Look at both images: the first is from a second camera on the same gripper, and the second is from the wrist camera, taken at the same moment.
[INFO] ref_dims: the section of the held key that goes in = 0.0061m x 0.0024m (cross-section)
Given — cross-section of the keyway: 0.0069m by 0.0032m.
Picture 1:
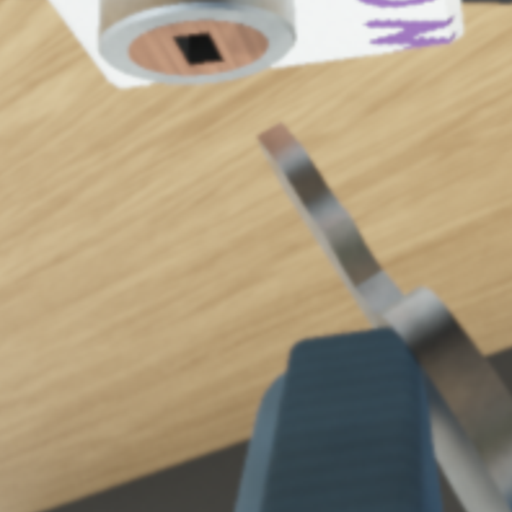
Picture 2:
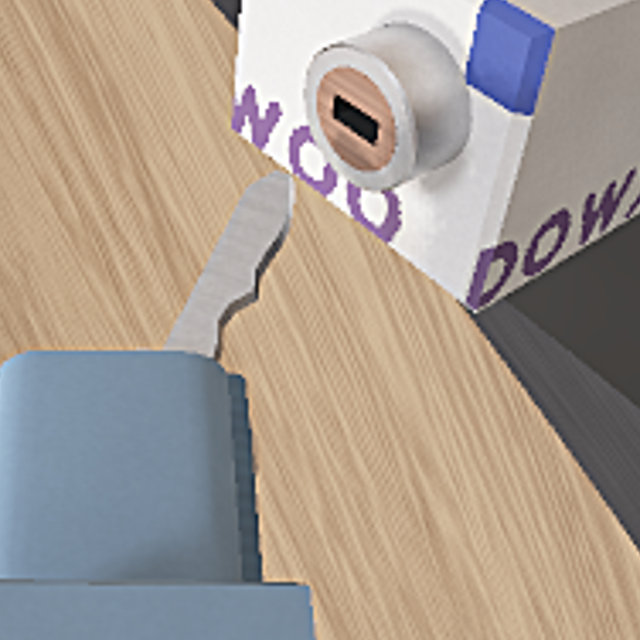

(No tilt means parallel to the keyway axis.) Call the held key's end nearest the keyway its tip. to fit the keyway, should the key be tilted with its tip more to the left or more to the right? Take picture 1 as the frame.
right

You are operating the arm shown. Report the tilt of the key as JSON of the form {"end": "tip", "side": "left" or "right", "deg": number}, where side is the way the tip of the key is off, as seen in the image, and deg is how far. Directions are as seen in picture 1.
{"end": "tip", "side": "left", "deg": 21}

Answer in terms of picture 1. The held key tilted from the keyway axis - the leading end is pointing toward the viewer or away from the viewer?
away

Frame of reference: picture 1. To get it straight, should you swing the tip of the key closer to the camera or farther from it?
closer

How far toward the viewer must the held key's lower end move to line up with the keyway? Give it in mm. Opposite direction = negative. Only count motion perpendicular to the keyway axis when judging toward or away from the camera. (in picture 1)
0.6

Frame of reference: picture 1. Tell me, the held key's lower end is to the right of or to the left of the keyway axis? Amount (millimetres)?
right, 5.9 mm
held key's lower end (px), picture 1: (271, 135)
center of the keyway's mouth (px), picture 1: (198, 48)
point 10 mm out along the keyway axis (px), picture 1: (201, 160)
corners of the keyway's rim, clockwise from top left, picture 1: (171, 35), (209, 31), (224, 60), (189, 65)
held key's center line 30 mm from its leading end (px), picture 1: (449, 402)
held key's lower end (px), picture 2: (285, 178)
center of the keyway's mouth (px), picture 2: (355, 119)
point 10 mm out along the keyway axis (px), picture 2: (288, 148)
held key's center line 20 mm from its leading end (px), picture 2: (205, 335)
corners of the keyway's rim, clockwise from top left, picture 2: (335, 92), (380, 122), (375, 147), (331, 116)
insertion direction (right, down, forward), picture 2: [0.81, -0.45, 0.37]
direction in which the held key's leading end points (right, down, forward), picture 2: [0.46, -0.87, 0.17]
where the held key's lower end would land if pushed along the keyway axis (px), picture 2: (338, 154)
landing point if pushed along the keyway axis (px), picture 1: (266, 47)

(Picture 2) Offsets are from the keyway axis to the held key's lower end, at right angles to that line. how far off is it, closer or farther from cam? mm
farther, 5.2 mm

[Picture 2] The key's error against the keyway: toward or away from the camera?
Away
